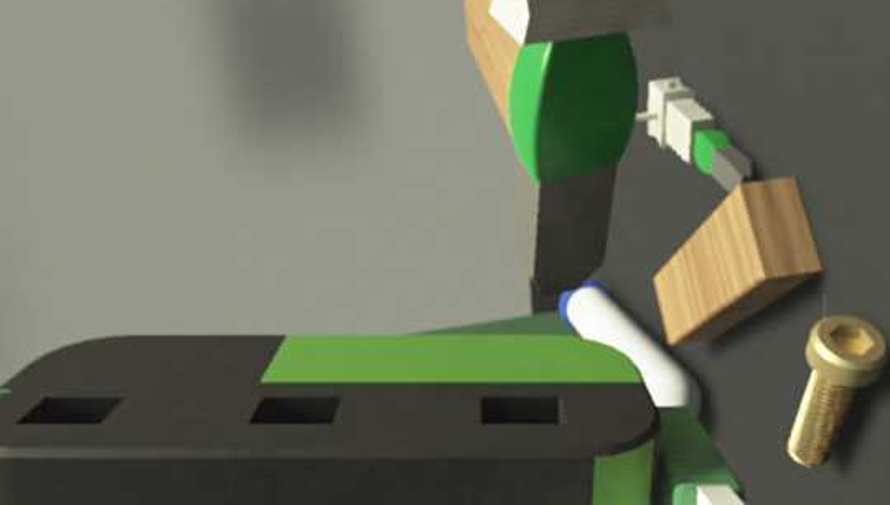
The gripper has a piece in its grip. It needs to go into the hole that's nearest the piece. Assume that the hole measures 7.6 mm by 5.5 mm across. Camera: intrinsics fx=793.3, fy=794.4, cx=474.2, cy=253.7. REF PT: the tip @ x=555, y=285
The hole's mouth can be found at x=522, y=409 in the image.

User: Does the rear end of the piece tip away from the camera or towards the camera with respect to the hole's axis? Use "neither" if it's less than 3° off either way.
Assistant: towards
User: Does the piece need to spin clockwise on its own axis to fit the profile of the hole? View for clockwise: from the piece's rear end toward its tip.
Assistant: yes
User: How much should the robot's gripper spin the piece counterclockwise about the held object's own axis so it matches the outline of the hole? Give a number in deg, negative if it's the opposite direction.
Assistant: -19
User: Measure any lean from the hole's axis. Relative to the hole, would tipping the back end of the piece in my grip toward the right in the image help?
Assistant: No
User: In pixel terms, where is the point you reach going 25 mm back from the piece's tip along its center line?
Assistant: x=580, y=18
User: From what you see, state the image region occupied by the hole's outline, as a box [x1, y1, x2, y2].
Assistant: [481, 396, 565, 423]
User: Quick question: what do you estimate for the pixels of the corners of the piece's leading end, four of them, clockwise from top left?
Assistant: x=534, y=282, x=566, y=274, x=576, y=289, x=543, y=297
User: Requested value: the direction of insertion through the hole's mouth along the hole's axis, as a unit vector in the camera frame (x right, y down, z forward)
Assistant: [0.00, 0.96, 0.29]
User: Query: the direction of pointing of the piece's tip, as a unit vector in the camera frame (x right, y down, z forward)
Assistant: [-0.01, 0.79, 0.62]
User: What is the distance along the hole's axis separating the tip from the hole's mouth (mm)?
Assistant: 12.3 mm
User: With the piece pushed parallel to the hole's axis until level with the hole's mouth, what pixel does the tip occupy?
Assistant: x=551, y=407
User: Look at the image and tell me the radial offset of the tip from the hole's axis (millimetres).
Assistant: 2.8 mm
